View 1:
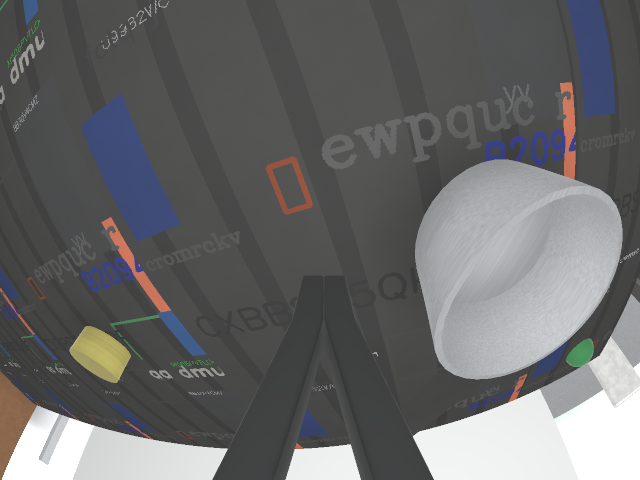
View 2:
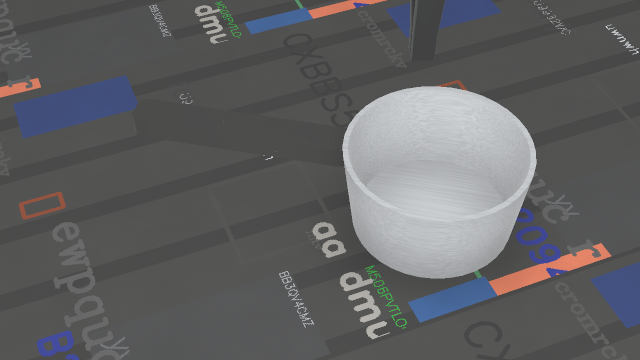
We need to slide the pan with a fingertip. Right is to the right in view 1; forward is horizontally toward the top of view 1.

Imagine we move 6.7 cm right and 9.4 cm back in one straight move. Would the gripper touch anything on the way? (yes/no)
yes
